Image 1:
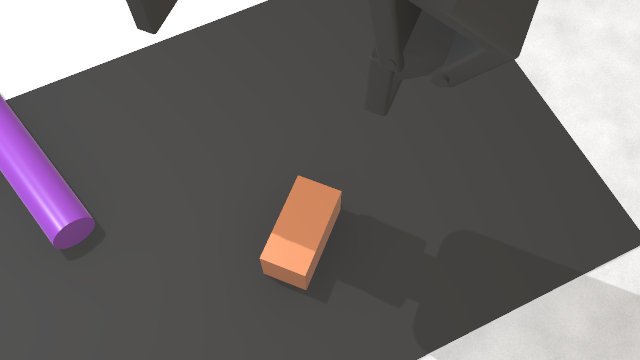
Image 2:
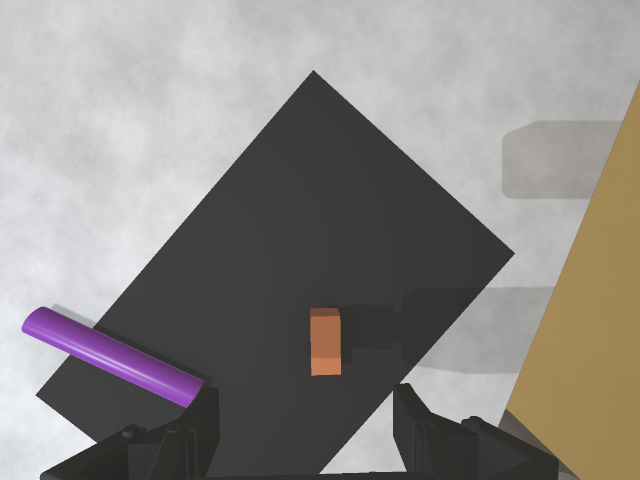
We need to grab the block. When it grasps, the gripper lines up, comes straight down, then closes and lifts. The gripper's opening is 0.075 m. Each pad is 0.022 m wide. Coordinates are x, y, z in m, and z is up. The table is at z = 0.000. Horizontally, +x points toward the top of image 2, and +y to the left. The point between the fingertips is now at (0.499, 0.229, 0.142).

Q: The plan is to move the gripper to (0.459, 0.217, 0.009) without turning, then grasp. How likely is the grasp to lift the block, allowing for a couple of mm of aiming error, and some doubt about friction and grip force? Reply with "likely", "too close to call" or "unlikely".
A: likely
